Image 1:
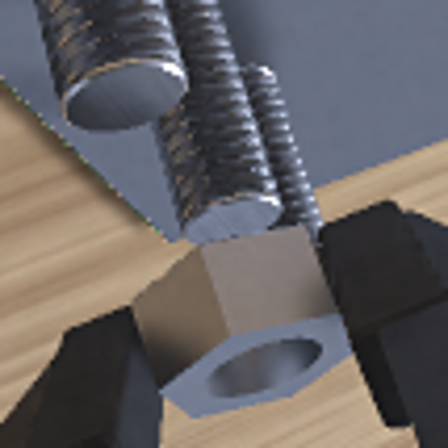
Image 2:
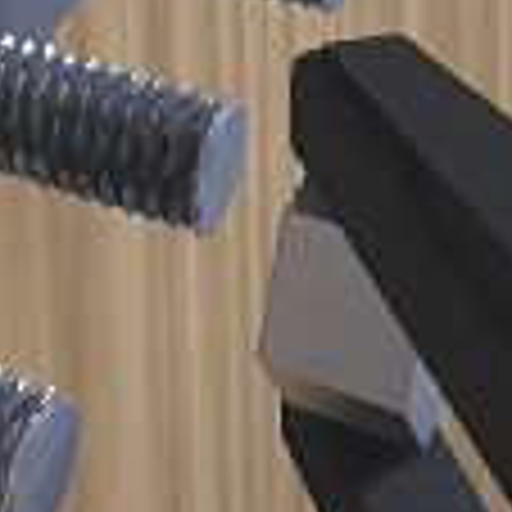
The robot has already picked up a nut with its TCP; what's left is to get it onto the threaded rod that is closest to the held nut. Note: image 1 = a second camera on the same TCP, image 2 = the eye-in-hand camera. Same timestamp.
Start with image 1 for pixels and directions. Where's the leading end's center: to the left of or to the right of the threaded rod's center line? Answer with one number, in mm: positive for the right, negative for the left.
-1.5

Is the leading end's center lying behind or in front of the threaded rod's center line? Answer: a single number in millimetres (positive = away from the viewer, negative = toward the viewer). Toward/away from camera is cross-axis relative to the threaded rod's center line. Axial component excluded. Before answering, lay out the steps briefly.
Image 1: leading end at (231,279), threaded rod at (232,223)
Image 2: leading end at (308,260), threaded rod at (225,170)
Let g be the gap along the axis, d the offset away from image 1's camera, and s the offset to the right in image 1
s ≈ -1.5 mm
In image 1 it looks 4.5 mm out along the axis: 0.92 g + 0.39 d = 4.5
In image 2 it looks 4.0 mm across the axis (down is positive): -0.53 d - 0.85 s = 4.0
Solving: g = 7.1 mm, d = -5.1 mm
Final answer: -5.1

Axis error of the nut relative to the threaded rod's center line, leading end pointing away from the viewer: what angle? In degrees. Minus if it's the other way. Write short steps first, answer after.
Leading end at (231,279)
10 mm back along its center line: (269,384)
If it were straight, that would be at (263,389)
The difference has a component of 1.8 px toward the viewer
At about 3.54 px/mm, that's 1.8 / 3.54 = 0.5 mm
Its tail end leans asin(0.5 / 10) = 3° that way, so its leading end points away from the viewer
Final answer: 3

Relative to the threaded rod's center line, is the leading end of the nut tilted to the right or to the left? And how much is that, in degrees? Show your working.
Leading end at (231,279)
10 mm back along its center line: (269,384)
If it were straight, that would be at (263,389)
The difference has a component of 6.7 px to the right
At about 12.13 px/mm, that's 6.7 / 12.13 = 0.6 mm
Its tail end leans asin(0.6 / 10) = 3° that way, so its leading end points to the left
Final answer: Left, 3 deg
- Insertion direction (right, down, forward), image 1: [-0.25, -0.83, 0.50]
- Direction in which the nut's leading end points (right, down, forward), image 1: [-0.30, -0.79, 0.54]
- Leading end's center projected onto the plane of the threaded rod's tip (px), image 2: (196,225)
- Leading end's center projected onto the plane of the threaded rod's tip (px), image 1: (210,206)

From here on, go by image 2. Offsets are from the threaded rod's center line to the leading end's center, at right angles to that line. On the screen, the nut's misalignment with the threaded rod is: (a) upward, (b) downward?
(b) downward

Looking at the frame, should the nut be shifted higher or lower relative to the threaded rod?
Higher
